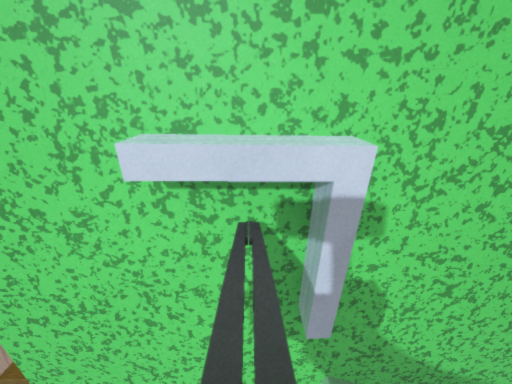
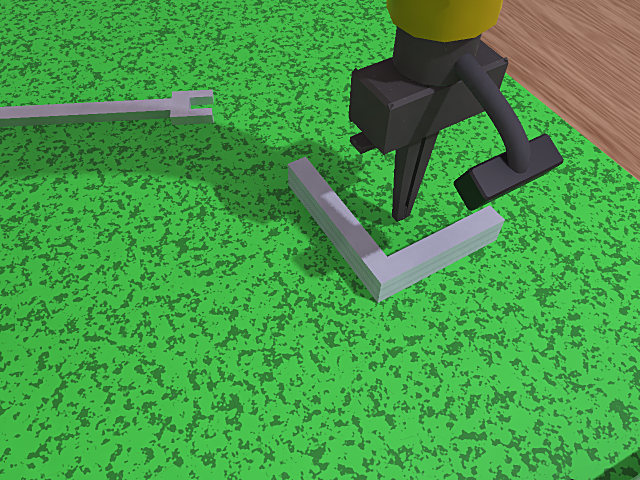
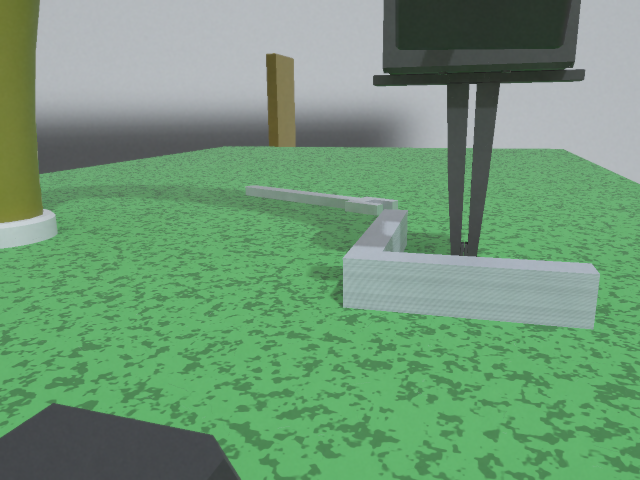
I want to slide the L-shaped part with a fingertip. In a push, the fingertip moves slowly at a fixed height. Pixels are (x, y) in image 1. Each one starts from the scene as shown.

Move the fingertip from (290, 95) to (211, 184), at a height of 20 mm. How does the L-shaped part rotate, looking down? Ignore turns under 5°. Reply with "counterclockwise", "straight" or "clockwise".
counterclockwise

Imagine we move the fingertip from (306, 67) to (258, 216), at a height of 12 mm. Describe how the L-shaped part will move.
It slides, and turns counterclockwise by about 10° (seen from above).

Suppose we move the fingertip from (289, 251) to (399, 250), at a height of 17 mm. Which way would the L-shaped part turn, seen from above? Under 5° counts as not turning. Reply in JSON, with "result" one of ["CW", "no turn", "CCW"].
{"result": "CCW"}

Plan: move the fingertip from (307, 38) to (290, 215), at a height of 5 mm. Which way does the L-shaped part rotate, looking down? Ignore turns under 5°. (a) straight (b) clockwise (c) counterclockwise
a

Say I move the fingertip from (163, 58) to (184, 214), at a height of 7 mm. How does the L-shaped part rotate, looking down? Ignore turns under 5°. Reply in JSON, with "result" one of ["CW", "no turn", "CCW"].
{"result": "CCW"}

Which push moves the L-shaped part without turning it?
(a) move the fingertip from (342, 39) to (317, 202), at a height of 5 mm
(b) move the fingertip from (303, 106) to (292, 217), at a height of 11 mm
(b)

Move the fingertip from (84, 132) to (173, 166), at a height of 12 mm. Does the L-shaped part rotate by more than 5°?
No

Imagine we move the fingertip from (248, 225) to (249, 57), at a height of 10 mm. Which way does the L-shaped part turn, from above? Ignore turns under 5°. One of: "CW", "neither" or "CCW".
CW

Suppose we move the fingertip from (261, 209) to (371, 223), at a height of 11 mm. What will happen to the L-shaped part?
It slides along with almost no turn.

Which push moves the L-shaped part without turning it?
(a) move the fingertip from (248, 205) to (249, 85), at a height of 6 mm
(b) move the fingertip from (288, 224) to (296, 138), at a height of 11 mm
(b)

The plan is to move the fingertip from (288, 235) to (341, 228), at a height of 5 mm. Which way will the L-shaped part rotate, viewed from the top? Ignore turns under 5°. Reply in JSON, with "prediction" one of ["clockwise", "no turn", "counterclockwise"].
{"prediction": "counterclockwise"}

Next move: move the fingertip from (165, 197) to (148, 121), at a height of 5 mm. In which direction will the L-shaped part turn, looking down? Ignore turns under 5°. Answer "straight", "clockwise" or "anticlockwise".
clockwise

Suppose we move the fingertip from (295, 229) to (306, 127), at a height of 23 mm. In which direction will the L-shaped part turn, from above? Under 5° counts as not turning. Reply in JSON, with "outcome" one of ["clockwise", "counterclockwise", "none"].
{"outcome": "none"}

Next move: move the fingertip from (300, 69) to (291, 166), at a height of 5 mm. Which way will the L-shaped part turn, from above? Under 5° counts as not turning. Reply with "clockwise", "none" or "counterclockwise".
none
